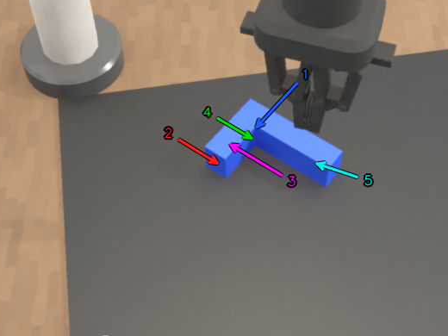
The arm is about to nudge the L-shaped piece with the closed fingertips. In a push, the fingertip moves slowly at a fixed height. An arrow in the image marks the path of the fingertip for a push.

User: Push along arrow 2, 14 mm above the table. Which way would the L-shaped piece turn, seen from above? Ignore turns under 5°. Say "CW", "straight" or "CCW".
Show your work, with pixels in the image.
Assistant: The push goes from (179, 139) to (217, 163).
In the image, it goes mostly right.
The center of mass is at (270, 143).
The push's line passes below the center of mass.
Pushing right, below the center of mass, turns it counterclockwise.
Answer: CCW
